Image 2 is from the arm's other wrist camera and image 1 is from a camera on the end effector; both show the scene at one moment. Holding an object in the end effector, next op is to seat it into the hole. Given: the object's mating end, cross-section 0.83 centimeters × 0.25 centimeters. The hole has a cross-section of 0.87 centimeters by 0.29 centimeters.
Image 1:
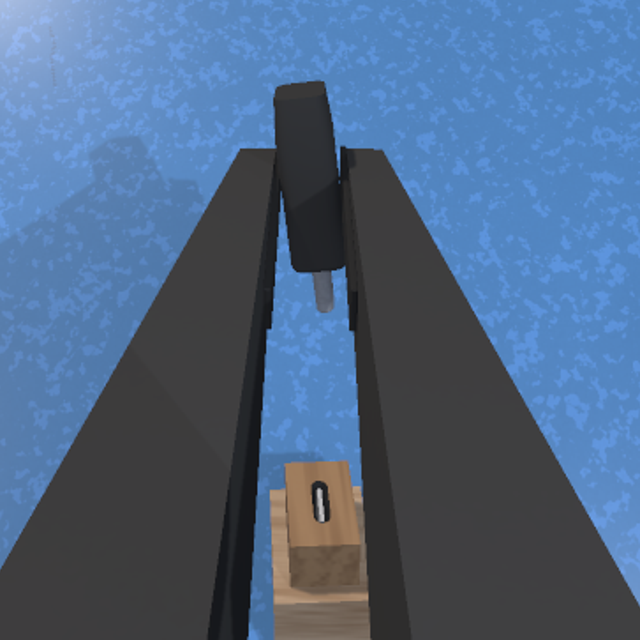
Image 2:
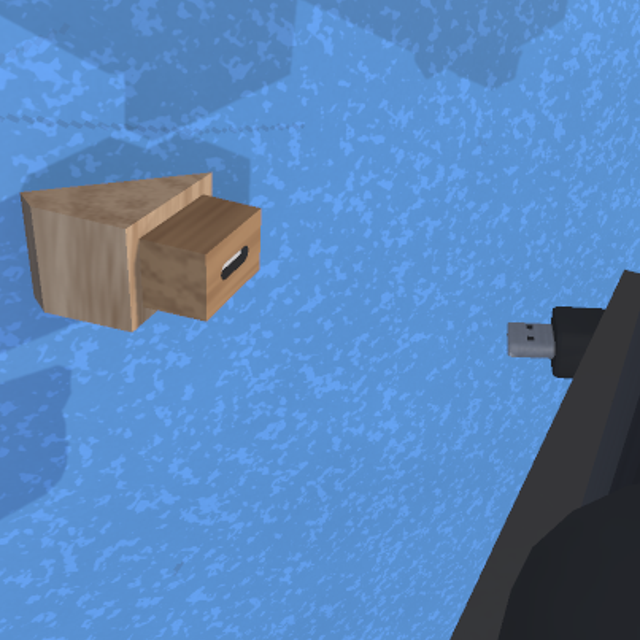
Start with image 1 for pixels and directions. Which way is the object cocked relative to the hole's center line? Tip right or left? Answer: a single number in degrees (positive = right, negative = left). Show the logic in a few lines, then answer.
Tip at x=325, y=300
30 mm back along its center line: x=301, y=101
If it were straight, that would be at x=327, y=111
The difference has a component of 27.3 px left
At about 7.4 px/mm, that's 27.3 / 7.4 = 3.7 mm
Its tail end leans asin(3.7 / 30) = 7° that way, so its tip points right
Final answer: 7
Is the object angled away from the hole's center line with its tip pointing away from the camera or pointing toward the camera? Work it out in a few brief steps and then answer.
If it were straight, the object would be seen about 54° from end-on
It's seen about 63° from end-on
Its tail end leans 63 - 54 = 9° away from the camera, so its tip points toward the camera
Final answer: Toward
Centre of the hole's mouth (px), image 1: x=320, y=501
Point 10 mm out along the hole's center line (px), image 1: x=321, y=457
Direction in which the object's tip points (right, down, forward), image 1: [0.13, 0.96, 0.23]
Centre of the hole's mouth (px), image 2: x=235, y=262
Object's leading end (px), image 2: x=507, y=338
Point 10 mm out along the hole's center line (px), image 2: x=299, y=277
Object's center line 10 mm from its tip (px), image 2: x=572, y=341
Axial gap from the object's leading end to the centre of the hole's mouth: 43.7 mm
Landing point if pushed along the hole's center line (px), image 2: x=224, y=272
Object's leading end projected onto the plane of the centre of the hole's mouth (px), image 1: x=322, y=517
